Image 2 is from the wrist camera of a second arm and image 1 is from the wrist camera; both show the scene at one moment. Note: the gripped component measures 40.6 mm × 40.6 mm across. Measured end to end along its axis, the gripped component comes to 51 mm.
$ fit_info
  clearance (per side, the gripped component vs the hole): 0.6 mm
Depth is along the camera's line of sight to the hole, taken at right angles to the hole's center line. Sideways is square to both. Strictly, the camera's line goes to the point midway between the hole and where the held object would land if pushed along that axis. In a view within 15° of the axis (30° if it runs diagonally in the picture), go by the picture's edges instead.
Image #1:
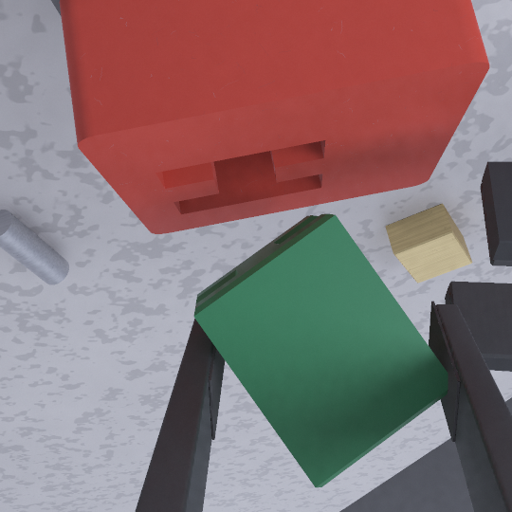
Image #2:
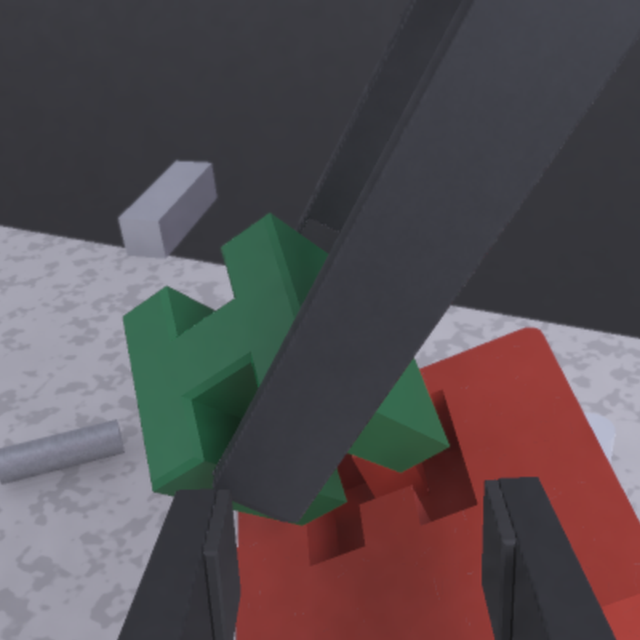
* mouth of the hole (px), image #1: (246, 181)
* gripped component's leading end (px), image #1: (256, 257)
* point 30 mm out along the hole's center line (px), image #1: (266, 291)
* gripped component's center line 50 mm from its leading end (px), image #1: (368, 415)
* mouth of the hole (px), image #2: (380, 471)
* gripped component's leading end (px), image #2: (350, 410)
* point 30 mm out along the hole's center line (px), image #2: (333, 387)
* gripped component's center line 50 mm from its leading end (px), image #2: (212, 348)
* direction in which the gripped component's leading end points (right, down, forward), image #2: [0.52, 0.34, 0.78]
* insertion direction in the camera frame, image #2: [0.38, 0.75, 0.54]
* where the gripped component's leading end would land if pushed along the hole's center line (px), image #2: (382, 468)
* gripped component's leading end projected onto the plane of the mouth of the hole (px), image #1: (242, 181)
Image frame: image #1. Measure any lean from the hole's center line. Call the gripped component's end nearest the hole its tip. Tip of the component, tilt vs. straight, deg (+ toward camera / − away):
16°
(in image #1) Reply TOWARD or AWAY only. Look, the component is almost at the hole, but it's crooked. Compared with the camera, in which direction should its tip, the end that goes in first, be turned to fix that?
AWAY
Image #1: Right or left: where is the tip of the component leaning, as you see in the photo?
left
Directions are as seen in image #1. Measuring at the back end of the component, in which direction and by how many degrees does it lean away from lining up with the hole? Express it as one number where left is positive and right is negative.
-25°
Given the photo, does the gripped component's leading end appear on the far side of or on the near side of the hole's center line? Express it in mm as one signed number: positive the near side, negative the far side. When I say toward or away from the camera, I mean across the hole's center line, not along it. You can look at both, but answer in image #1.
+0.6
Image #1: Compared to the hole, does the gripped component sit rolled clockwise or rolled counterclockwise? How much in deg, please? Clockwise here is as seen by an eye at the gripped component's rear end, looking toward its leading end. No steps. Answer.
clockwise, 1 degree
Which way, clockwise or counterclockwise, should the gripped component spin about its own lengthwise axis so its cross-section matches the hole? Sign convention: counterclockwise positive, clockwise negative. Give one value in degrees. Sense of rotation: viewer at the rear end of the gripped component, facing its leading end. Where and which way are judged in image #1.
+1
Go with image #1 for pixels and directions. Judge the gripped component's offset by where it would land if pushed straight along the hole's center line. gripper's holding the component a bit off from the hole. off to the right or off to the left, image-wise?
to the left
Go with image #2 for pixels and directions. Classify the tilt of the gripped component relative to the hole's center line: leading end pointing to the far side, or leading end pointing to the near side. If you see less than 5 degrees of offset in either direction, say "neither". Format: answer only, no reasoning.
far side
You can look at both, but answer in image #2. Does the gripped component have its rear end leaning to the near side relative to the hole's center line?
yes
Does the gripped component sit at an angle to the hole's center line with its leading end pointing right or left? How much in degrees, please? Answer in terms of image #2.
right, 20 degrees
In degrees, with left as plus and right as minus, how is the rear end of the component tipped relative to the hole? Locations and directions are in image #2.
+20°
